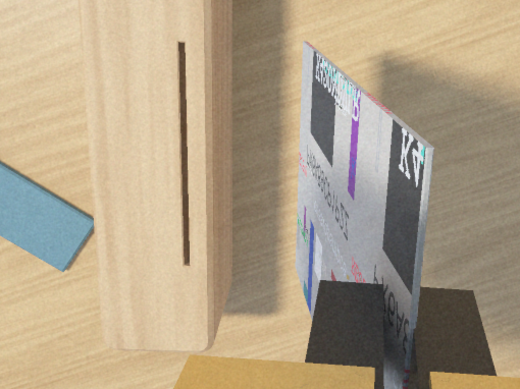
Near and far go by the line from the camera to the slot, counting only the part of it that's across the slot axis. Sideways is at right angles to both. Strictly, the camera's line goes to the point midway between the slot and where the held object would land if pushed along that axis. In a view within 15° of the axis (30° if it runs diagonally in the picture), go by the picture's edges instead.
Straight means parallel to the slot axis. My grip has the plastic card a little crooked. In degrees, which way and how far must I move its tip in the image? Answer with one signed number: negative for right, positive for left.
-10°
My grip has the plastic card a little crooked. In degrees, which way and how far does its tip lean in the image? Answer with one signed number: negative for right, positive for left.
10°
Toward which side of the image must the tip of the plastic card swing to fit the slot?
Right
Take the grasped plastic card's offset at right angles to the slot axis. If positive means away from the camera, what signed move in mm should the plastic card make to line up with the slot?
+12 mm
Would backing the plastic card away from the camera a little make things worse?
No
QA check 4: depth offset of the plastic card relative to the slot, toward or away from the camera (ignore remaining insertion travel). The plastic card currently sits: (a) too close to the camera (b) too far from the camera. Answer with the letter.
a
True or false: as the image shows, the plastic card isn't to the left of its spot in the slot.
True
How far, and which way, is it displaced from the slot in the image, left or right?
25 mm right
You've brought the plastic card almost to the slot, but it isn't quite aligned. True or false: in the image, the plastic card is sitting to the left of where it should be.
False
